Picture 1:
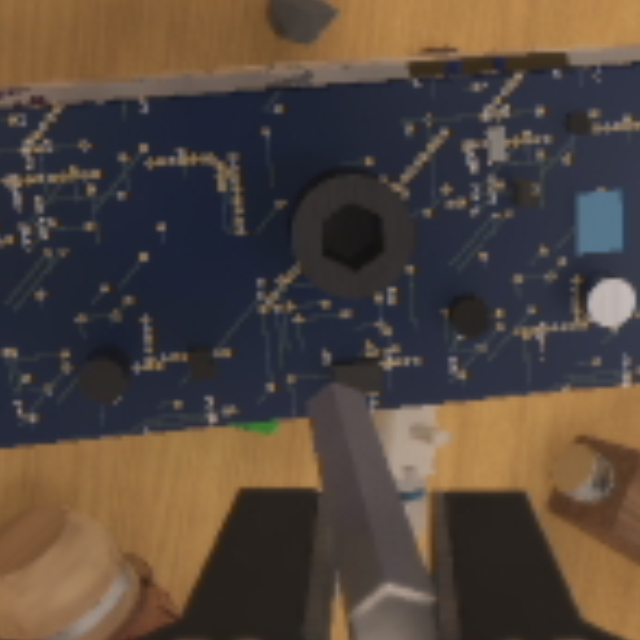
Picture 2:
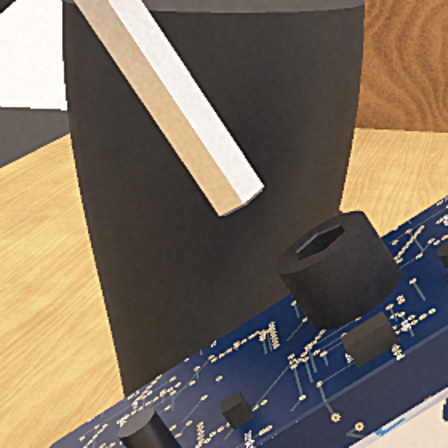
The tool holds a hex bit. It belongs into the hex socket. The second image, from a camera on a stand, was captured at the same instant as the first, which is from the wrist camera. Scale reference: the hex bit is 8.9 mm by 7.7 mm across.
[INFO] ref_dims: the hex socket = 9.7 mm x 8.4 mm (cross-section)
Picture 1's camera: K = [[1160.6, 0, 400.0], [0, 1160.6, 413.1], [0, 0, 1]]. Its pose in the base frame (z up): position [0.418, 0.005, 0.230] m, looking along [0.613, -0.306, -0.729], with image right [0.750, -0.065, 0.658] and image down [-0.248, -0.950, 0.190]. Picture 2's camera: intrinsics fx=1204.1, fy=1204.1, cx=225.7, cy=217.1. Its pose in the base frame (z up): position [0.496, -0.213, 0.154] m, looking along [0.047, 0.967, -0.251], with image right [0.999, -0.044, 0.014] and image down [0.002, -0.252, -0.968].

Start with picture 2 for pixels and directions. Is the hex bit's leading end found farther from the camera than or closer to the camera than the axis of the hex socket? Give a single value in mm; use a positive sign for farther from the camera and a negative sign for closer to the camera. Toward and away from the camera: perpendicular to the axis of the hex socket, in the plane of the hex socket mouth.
-20
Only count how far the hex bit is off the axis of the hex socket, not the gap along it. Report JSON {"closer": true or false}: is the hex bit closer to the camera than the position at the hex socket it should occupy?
{"closer": true}
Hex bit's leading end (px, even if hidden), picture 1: [336, 411]
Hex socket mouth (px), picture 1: [353, 237]
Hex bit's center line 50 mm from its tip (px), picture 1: [379, 570]
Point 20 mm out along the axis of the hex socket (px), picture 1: [367, 261]
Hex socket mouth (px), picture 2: [319, 241]
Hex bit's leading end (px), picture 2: [241, 201]
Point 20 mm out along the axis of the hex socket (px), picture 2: [255, 143]
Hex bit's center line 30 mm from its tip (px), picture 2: [126, 29]
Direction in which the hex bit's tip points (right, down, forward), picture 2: [0.54, 0.81, 0.23]
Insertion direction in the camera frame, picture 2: [0.54, 0.81, 0.23]
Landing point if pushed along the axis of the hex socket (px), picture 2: [305, 297]
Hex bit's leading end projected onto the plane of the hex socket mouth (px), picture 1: [327, 376]
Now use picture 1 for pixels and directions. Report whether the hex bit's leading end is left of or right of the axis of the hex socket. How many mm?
Left, 4 mm
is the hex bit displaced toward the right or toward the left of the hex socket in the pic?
toward the left
